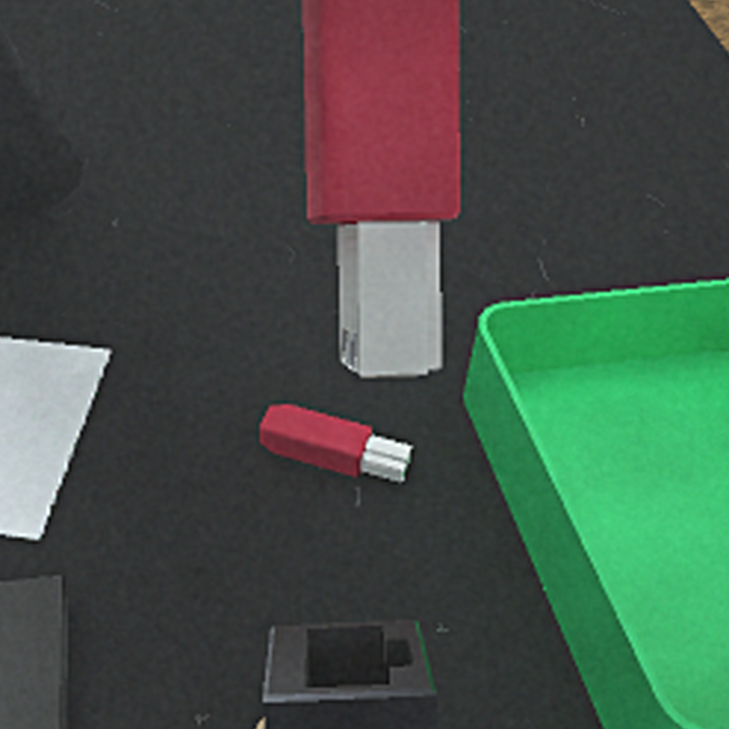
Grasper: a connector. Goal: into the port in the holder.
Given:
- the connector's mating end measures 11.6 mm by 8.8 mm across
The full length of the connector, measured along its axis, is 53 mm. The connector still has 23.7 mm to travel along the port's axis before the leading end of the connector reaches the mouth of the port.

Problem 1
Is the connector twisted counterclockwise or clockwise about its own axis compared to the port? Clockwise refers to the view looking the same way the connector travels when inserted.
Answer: Counterclockwise
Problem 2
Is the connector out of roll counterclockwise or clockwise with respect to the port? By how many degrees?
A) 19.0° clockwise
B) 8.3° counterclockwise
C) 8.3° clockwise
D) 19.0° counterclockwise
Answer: B
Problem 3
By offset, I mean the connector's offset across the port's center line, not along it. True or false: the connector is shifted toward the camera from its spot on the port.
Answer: False
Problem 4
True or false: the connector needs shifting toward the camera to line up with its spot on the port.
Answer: True
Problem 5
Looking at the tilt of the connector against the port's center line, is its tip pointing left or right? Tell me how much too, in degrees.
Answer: Left, 2.7°
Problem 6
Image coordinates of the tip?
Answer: (381, 369)
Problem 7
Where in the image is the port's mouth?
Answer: (346, 654)
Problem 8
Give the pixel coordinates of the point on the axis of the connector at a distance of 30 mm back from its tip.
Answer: (377, 70)
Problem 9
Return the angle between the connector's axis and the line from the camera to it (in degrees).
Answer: 82.6°
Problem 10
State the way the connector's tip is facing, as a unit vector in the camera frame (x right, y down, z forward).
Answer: [0.02, 1.00, 0.07]
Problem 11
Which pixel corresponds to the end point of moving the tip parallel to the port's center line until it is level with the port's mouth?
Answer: (395, 593)
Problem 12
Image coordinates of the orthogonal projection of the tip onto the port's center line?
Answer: (328, 396)
